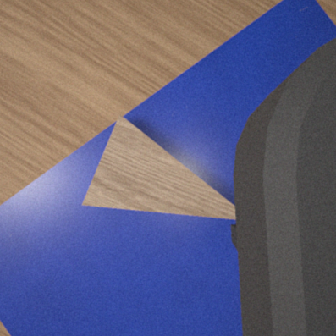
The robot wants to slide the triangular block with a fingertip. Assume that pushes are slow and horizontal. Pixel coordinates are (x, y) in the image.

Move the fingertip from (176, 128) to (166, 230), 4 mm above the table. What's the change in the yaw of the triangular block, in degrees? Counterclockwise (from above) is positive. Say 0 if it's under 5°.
-44
